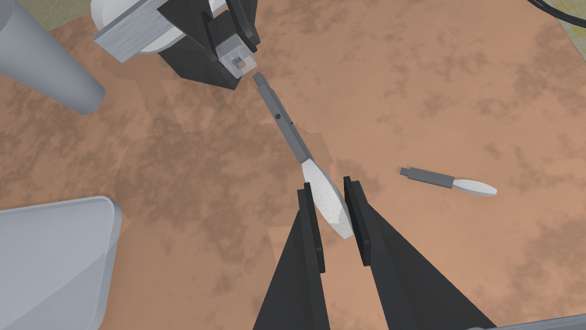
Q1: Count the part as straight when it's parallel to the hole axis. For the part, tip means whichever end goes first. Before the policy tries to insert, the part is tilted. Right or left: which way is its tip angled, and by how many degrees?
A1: Left, 8 degrees

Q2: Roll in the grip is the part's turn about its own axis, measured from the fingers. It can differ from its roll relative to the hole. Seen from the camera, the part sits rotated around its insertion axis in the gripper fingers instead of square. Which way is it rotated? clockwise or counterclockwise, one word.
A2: counterclockwise

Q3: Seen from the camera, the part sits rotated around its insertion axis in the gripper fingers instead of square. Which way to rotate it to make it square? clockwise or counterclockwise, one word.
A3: clockwise

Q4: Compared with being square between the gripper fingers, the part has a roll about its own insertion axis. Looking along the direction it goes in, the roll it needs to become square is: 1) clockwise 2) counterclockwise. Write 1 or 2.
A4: 1

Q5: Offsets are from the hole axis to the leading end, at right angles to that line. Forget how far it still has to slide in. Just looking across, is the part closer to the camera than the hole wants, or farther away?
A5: farther away

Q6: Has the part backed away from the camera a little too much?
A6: Yes

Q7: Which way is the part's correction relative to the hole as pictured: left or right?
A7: Left

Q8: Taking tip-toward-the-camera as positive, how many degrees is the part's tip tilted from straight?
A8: 17 degrees
